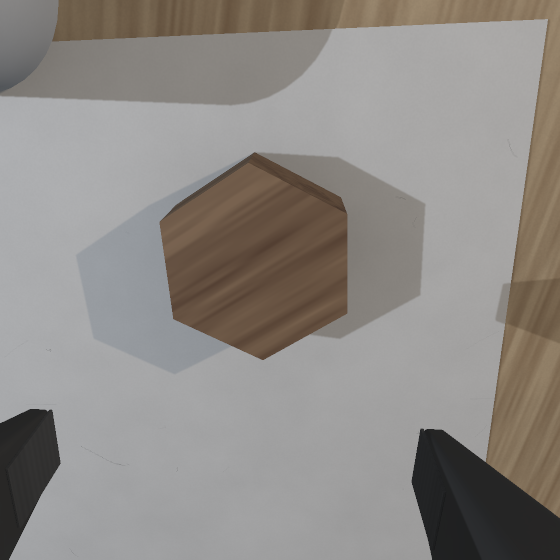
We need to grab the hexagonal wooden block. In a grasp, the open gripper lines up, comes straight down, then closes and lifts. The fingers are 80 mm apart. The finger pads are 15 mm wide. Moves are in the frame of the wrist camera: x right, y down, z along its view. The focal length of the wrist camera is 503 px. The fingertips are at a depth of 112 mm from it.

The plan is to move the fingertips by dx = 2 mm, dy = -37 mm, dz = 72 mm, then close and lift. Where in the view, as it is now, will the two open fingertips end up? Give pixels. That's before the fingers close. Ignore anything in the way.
(149, 274) and (366, 284)

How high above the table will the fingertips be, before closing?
32 mm

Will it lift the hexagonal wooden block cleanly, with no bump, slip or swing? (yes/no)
no

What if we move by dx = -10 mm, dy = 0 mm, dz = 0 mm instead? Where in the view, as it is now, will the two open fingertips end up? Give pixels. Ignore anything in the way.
(13, 436) and (371, 455)

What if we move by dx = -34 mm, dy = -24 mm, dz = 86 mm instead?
(68, 307) and (270, 317)

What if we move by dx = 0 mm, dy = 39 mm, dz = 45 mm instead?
(120, 517) and (376, 531)

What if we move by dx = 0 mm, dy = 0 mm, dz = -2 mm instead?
(53, 439) and (417, 458)

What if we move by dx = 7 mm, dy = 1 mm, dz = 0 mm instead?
(90, 442) and (449, 461)

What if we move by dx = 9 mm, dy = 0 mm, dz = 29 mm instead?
(136, 404) and (421, 418)

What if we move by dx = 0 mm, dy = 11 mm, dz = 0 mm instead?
(56, 484) and (415, 503)
